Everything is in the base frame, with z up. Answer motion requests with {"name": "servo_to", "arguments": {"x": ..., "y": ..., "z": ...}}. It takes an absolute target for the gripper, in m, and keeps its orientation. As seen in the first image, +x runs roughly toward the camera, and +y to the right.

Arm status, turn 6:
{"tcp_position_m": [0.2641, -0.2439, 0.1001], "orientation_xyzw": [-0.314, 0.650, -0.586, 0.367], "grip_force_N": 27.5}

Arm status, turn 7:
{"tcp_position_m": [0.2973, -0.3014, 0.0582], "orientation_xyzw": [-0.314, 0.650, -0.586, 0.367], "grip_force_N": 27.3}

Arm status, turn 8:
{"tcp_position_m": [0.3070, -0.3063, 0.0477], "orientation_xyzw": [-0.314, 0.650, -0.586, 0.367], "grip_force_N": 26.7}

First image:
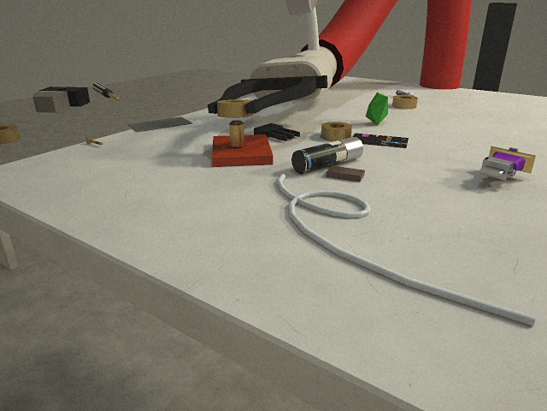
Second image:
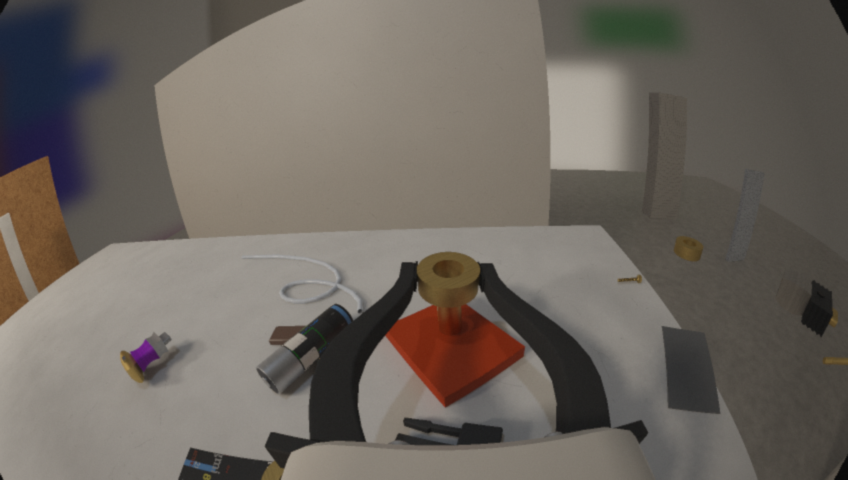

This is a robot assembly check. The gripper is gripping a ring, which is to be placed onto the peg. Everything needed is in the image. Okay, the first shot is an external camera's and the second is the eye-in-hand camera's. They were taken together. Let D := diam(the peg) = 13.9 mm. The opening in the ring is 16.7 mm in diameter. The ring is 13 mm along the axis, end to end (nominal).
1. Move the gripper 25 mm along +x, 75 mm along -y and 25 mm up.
{"name": "servo_to", "arguments": {"x": 0.3320, "y": -0.3813, "z": 0.0727}}
